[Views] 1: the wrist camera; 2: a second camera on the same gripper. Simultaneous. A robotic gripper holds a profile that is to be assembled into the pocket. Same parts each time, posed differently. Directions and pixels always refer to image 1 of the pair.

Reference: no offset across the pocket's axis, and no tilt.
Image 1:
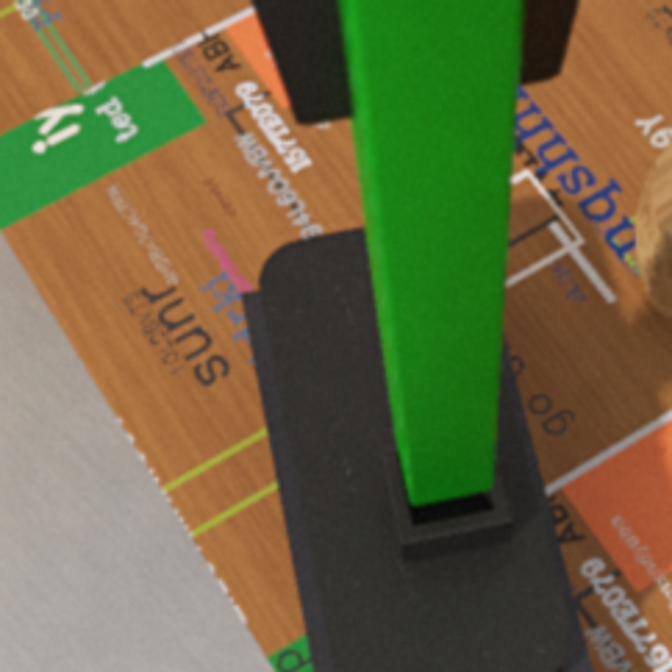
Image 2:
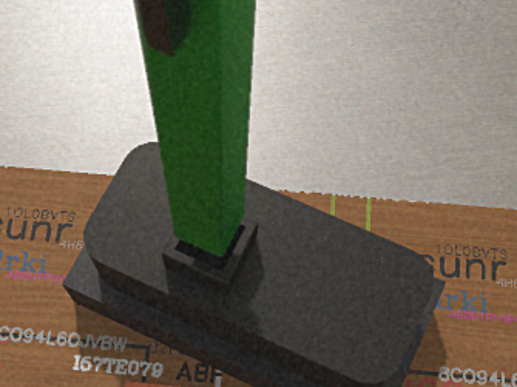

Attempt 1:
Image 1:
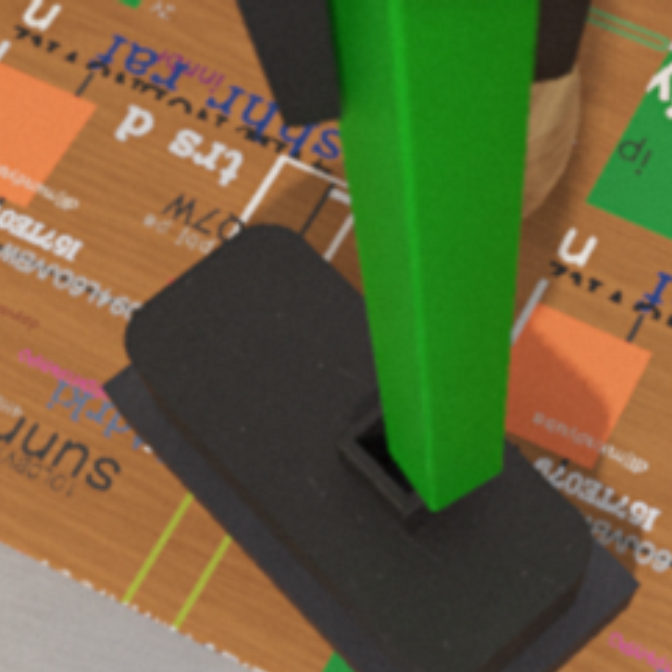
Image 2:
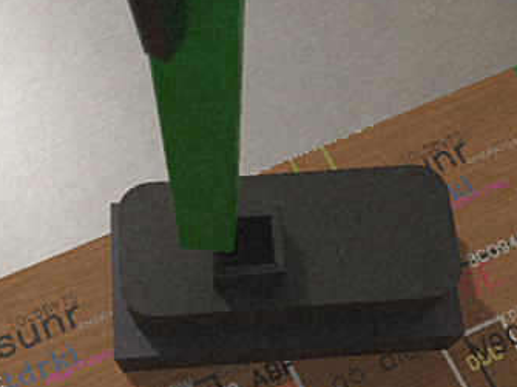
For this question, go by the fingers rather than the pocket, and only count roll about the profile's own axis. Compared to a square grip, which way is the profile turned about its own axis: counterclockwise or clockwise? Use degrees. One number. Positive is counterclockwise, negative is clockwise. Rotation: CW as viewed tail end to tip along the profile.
21

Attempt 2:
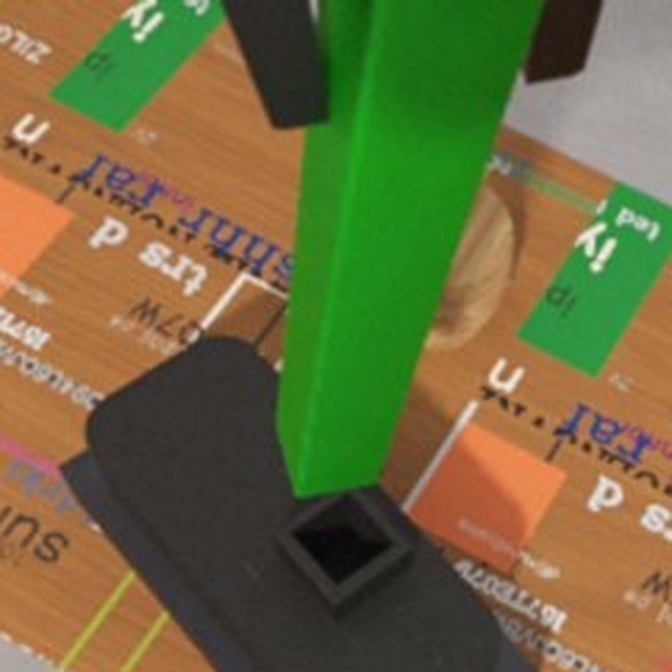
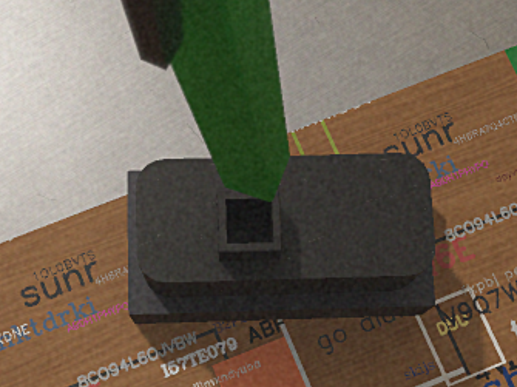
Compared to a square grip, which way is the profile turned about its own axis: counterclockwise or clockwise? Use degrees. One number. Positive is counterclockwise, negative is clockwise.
4

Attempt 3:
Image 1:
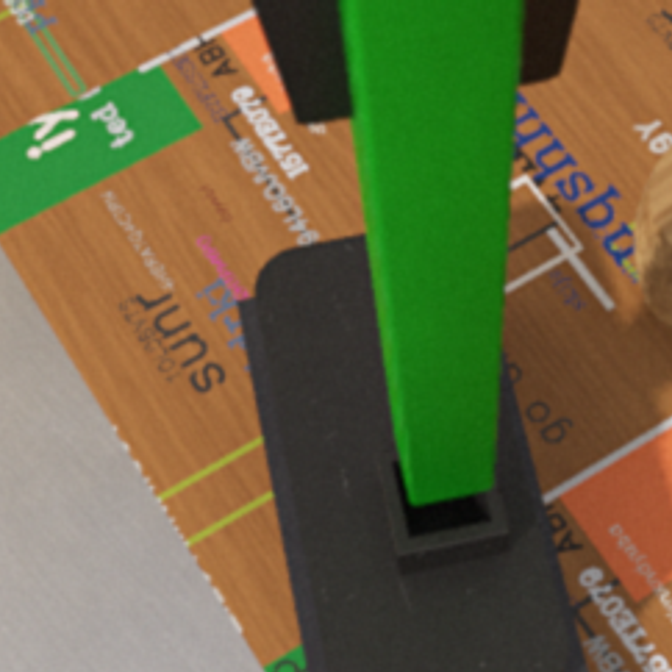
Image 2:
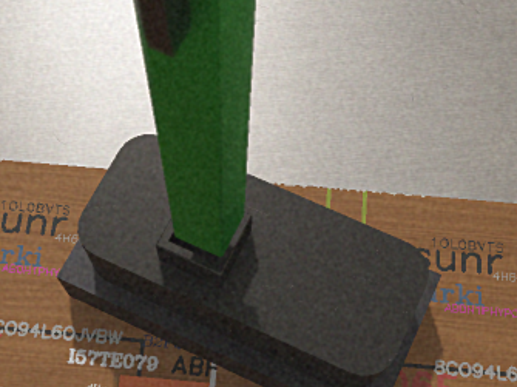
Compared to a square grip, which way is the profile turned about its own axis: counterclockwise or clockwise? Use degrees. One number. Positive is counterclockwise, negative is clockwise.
0
